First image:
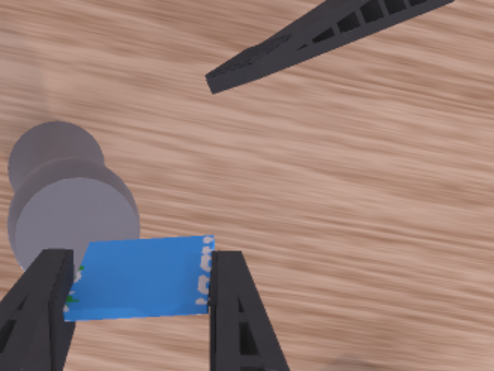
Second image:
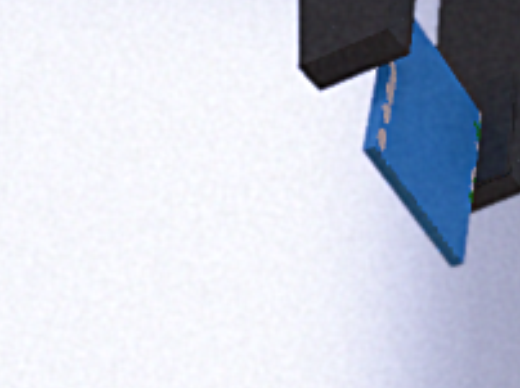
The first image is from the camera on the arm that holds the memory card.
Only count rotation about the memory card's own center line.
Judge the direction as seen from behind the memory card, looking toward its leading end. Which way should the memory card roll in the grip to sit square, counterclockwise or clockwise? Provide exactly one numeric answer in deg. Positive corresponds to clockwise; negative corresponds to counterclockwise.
+5
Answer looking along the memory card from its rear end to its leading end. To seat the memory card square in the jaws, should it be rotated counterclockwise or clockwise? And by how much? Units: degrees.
clockwise, 5°
